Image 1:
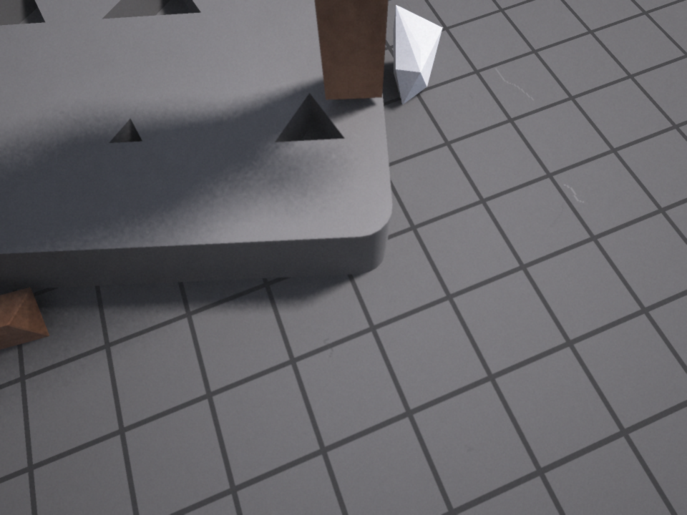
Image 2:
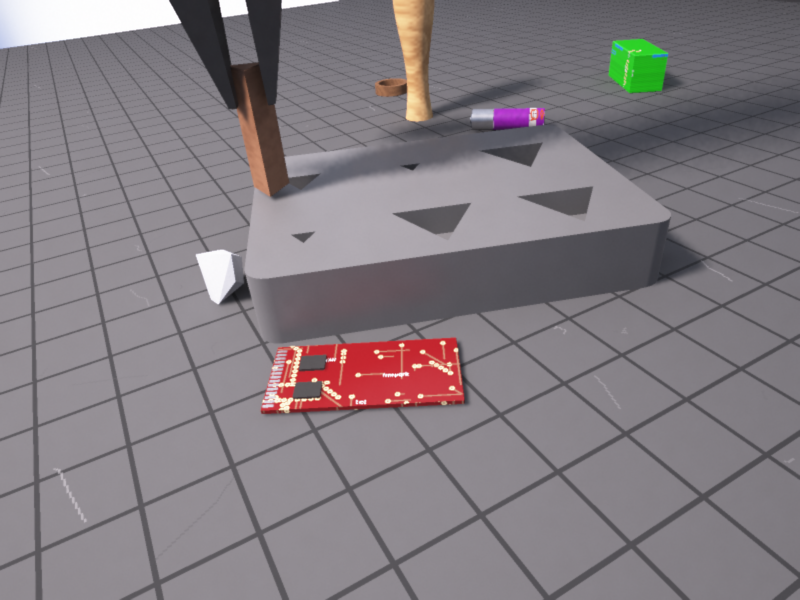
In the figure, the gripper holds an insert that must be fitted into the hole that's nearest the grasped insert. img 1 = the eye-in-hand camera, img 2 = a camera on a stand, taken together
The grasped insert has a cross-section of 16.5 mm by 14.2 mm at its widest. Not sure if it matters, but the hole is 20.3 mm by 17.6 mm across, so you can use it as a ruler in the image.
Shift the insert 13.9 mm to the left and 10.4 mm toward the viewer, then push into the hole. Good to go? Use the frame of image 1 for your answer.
Yes. It's already straight, so go ahead.
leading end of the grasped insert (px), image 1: (353, 86)
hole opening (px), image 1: (309, 123)
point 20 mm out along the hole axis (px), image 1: (299, 68)
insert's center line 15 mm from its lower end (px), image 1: (352, 43)
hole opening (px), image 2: (300, 180)
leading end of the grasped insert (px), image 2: (271, 189)
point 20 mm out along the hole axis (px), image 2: (293, 139)
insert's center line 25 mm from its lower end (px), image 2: (260, 136)
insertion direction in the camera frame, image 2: [0.07, 0.83, 0.56]
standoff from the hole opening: 1.9 mm
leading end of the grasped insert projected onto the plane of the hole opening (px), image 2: (272, 193)
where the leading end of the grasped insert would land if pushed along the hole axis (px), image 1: (353, 91)
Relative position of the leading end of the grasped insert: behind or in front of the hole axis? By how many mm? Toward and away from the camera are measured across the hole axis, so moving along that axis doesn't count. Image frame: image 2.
10.2 mm in front
